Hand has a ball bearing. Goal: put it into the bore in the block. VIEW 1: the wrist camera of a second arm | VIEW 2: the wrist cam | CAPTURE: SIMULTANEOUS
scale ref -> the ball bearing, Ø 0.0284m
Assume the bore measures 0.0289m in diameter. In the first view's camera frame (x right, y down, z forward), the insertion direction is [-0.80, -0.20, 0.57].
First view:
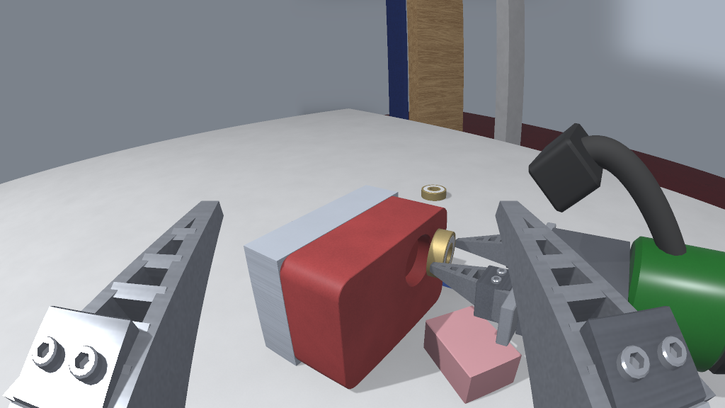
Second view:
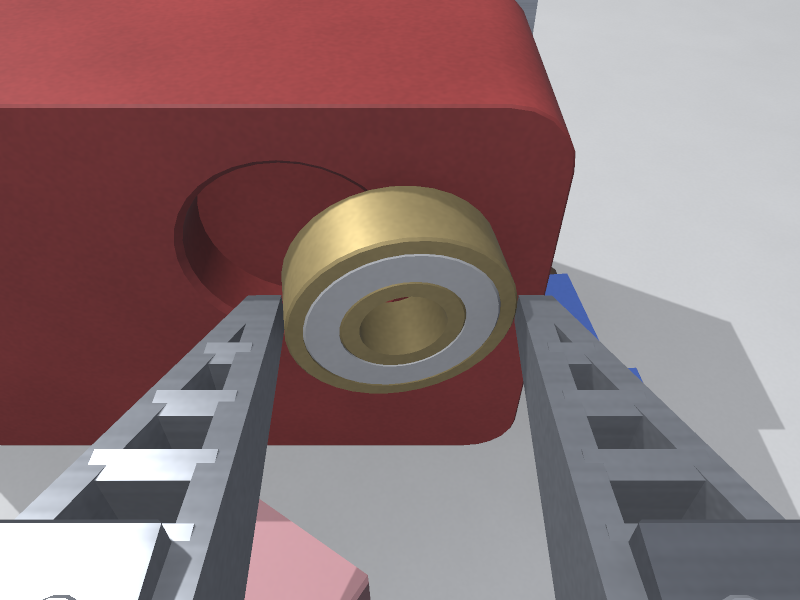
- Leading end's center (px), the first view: (434, 252)
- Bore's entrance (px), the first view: (419, 260)
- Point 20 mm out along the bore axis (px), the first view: (451, 270)
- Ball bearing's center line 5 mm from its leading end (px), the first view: (442, 254)
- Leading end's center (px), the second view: (391, 274)
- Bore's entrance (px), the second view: (292, 259)
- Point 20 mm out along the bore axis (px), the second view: (270, 380)
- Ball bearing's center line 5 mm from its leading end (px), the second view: (398, 302)
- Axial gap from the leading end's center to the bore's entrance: 2.6 mm
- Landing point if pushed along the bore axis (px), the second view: (392, 261)
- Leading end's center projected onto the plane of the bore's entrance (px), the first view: (430, 251)
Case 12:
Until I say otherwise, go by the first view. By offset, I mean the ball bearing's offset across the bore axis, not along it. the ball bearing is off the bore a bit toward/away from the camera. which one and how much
away, 11.2 mm
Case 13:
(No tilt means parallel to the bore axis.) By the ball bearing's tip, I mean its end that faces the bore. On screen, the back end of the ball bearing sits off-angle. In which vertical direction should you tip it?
Down
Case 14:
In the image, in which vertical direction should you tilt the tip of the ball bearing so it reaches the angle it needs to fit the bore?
Up
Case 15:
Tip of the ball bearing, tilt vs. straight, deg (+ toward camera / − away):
9.2°
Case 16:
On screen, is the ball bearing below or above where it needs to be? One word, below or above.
above
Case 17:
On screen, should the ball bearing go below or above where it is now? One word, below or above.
below
